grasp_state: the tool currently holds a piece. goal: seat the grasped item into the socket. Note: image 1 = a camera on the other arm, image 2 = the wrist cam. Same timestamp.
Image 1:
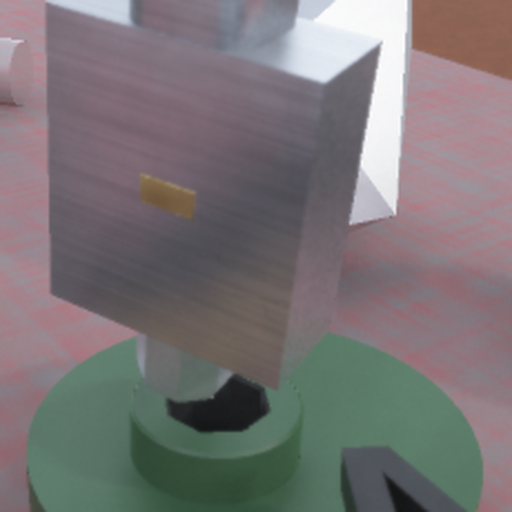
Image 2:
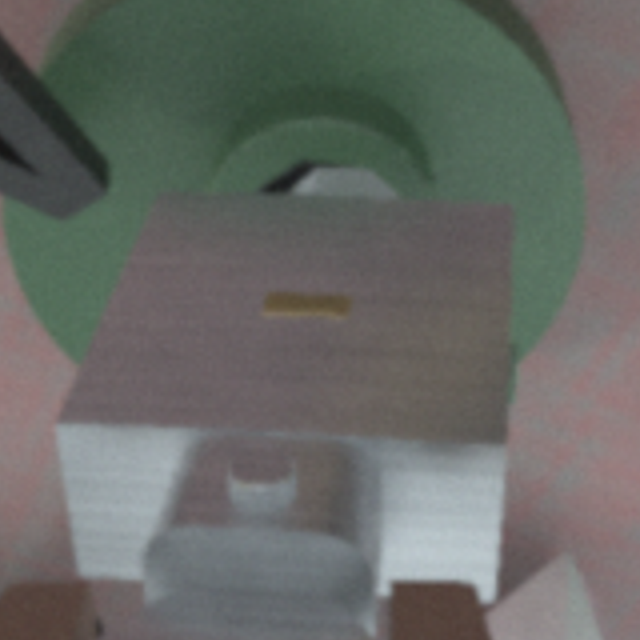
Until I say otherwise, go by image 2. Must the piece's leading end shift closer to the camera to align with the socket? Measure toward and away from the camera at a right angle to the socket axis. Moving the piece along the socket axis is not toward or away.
No
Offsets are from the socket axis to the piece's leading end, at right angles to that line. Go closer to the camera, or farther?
Farther.
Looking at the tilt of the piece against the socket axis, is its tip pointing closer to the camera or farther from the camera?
Farther
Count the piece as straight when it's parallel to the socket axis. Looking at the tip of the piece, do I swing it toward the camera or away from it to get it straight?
Toward
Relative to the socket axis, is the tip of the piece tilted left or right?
Right
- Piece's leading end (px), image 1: (184, 374)
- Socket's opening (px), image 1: (217, 400)
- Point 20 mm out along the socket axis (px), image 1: (223, 250)
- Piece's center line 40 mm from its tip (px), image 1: (212, 37)
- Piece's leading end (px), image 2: (346, 215)
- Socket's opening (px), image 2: (320, 221)
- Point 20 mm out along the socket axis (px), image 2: (314, 351)
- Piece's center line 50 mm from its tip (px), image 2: (261, 601)
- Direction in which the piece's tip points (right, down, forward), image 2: [0.09, -0.71, 0.70]
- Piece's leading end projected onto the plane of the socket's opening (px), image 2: (347, 186)
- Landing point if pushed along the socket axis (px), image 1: (184, 409)
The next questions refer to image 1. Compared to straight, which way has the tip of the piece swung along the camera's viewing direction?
Away from the camera
